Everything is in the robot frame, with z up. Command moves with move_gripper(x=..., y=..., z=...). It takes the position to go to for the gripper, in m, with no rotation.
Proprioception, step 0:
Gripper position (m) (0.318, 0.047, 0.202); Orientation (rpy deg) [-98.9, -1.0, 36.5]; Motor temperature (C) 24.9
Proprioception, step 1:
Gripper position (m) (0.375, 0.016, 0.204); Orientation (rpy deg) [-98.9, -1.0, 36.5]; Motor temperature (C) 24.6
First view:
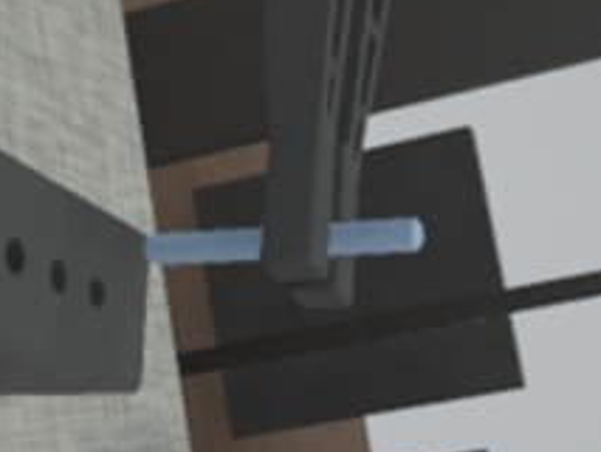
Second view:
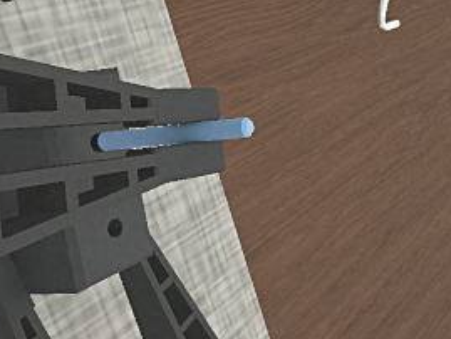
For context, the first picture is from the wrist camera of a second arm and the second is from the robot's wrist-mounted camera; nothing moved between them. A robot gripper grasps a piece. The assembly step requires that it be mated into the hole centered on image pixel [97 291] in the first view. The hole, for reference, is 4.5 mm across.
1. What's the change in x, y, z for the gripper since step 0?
(0.057, -0.031, 0.002)

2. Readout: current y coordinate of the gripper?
0.016 m

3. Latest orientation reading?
[-98.9, -1.0, 36.5]
